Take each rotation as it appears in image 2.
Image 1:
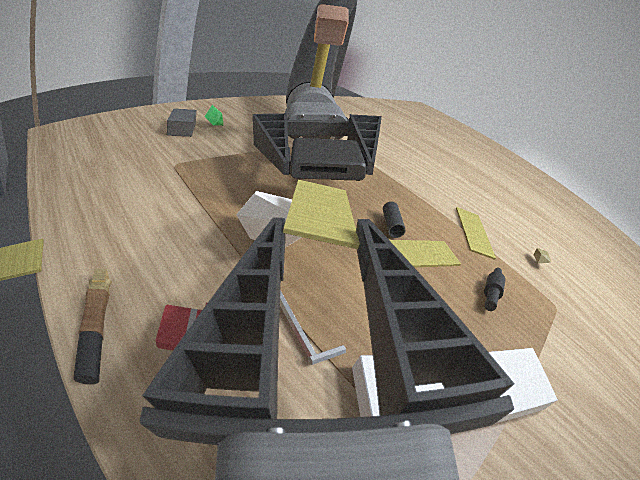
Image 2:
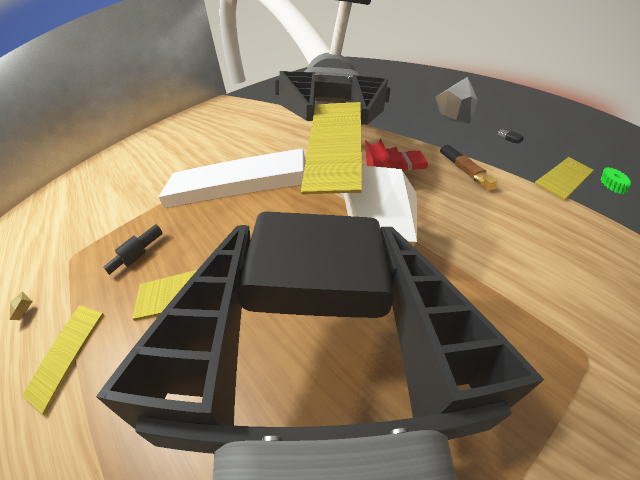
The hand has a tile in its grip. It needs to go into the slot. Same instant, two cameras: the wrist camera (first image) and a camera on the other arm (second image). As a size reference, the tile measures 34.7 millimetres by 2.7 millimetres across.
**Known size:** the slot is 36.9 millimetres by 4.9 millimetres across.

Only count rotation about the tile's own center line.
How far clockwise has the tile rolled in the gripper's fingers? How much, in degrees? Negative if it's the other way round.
-11

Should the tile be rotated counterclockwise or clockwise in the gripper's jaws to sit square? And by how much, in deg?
11 deg clockwise
